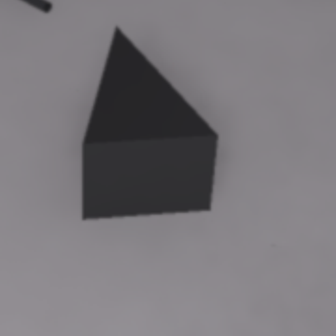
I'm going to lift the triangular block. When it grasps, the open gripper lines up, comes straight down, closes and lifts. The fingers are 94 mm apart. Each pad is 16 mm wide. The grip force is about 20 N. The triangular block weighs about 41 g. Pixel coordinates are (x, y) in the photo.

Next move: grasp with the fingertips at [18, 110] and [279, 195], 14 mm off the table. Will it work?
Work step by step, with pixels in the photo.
Way in: clear.
The fingers overlap it by 16 mm from their tips.
Width at the pads: 44 mm
Once gripped, the pads press on it about 10° from head-on.
Weight: about 41 g
Center of mass: [136, 133], 11 mm horizontally from the middle of where it's gripped
The pads can hold that.
Answer: Yes
